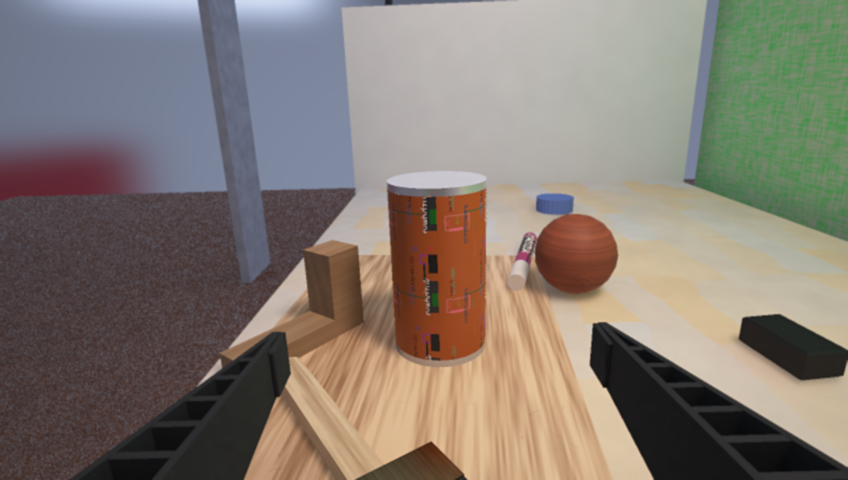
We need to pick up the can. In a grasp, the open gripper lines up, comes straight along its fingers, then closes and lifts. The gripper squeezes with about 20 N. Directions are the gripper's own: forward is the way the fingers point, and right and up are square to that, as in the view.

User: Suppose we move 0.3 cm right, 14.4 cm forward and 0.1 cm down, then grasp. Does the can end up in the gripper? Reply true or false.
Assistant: false

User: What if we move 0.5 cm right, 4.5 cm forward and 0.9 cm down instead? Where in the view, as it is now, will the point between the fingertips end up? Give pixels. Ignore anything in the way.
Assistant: (447, 313)

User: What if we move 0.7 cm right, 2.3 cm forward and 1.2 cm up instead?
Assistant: (454, 289)

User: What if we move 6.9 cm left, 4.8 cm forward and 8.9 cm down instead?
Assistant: (303, 460)

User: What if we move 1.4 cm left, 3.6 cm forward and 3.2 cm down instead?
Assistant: (407, 372)
